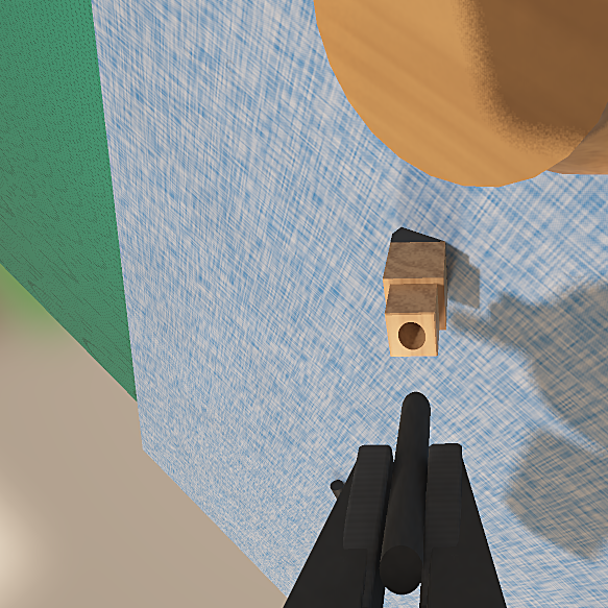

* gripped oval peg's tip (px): (416, 409)
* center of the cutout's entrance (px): (411, 336)
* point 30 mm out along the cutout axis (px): (400, 432)
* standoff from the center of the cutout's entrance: 20.9 mm
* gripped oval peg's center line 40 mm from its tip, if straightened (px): (398, 601)
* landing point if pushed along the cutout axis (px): (421, 347)

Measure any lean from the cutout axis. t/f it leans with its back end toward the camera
true

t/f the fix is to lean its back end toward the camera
false

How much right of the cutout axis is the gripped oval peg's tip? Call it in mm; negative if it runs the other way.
3.1

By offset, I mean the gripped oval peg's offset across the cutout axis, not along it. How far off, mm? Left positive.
-3.1 mm

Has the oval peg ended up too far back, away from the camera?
Yes
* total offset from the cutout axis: 5.0 mm
